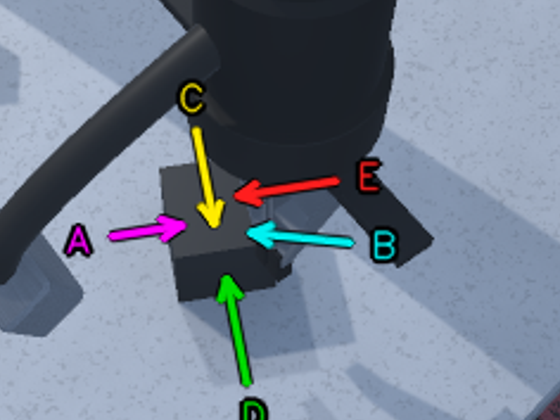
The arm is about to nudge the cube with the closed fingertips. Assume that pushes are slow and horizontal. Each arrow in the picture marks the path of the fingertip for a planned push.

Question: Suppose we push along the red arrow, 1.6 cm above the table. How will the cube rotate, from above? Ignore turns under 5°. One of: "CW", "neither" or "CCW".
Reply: CCW
